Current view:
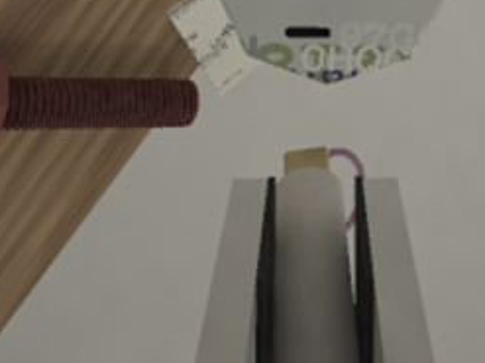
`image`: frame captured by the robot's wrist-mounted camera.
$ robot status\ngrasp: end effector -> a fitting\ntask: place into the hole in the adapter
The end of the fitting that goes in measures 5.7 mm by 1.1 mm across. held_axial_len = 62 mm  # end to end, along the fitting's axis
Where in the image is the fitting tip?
[306, 152]
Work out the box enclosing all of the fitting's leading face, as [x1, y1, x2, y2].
[283, 145, 328, 158]
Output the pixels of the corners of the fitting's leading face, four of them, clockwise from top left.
[283, 151], [327, 145], [328, 152], [284, 158]
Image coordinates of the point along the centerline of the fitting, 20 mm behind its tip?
[313, 304]
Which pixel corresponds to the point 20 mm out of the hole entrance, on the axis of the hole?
[308, 145]
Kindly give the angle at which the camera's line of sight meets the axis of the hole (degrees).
37°
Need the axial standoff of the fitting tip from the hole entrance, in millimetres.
12 mm
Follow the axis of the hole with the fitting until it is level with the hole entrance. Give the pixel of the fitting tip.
[306, 84]
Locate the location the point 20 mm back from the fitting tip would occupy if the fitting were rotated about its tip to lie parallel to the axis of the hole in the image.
[306, 308]
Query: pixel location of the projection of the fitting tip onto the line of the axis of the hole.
[308, 95]
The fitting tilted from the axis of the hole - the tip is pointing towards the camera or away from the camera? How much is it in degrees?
away, 1°
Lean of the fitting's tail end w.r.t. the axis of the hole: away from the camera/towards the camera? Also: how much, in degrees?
towards, 1°
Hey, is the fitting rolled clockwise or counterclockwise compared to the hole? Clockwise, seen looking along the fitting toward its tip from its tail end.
counterclockwise
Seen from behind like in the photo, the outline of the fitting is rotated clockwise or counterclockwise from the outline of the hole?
counterclockwise
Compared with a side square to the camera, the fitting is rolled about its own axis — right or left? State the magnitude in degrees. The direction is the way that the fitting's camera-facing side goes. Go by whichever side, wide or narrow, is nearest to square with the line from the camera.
left, 5°
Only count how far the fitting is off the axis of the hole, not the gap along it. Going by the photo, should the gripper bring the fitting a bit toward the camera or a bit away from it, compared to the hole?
A bit toward the camera, 9 mm.
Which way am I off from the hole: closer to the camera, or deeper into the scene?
Deeper into the scene.
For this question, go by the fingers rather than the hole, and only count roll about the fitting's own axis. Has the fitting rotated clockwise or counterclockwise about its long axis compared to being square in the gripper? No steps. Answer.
counterclockwise
